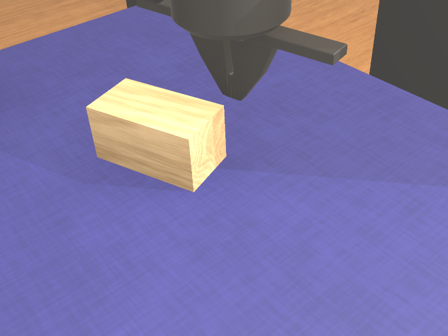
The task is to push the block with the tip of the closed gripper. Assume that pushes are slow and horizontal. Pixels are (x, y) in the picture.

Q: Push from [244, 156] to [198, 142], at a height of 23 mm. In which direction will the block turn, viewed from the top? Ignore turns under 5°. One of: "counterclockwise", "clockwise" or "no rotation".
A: no rotation
